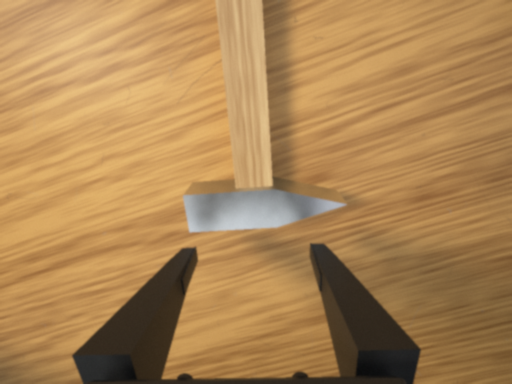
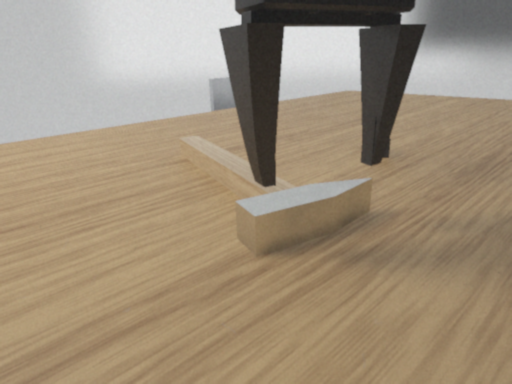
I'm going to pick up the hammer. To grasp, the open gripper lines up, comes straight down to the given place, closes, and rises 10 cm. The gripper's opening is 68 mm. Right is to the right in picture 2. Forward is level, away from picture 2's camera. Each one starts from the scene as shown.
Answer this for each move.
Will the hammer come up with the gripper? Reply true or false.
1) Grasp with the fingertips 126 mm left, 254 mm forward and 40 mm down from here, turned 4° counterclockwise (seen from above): false
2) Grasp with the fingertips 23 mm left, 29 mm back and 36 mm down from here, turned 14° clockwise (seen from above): false
